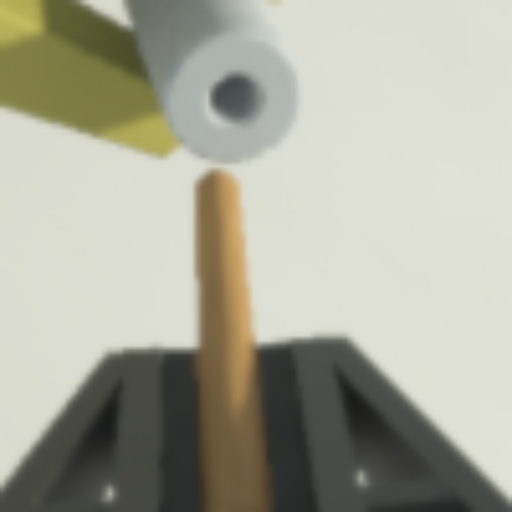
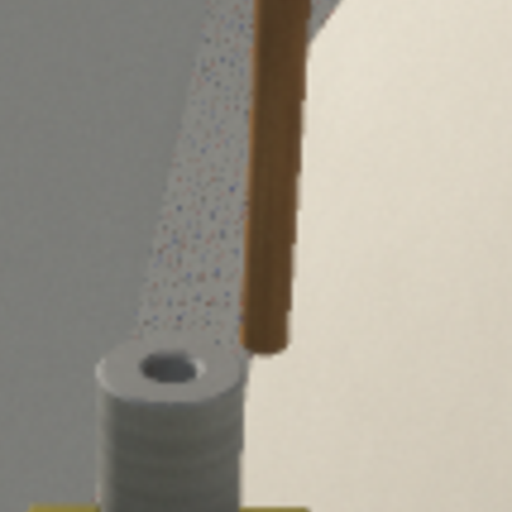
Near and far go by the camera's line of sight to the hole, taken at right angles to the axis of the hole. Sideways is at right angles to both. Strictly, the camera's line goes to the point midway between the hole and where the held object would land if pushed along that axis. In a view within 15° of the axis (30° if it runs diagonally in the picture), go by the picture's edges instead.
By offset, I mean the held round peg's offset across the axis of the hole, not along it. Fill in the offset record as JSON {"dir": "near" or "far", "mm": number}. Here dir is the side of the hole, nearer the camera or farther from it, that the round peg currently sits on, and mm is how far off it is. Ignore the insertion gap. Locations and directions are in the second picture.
{"dir": "far", "mm": 4}
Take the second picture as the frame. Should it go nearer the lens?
Yes
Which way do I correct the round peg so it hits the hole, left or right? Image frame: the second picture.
left
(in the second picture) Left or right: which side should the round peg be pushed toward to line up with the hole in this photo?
left
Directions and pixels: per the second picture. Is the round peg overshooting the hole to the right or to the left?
right
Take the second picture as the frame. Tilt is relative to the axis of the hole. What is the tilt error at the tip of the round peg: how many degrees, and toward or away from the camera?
10.0° away from the camera
